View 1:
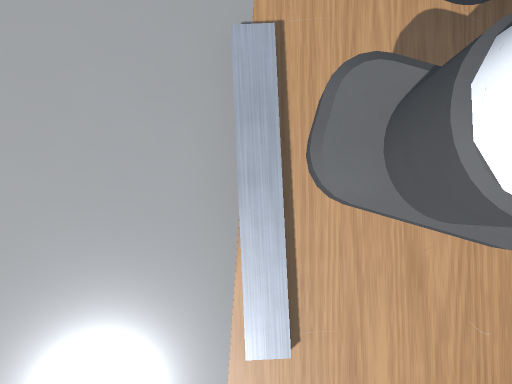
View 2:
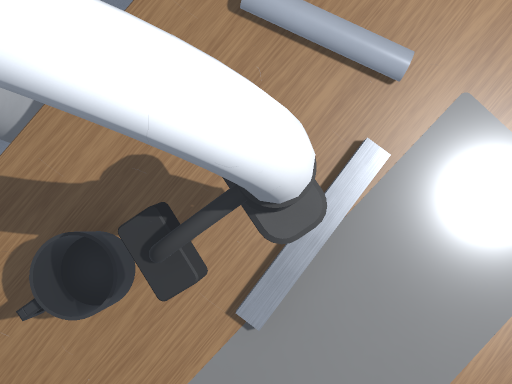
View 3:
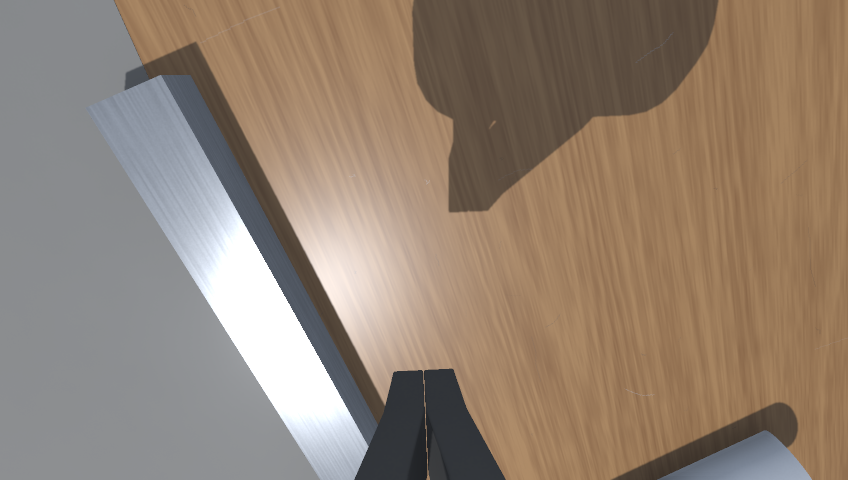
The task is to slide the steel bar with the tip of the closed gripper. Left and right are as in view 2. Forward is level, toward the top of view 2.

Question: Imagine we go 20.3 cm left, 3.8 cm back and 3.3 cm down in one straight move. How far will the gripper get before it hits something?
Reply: About 16.4 cm
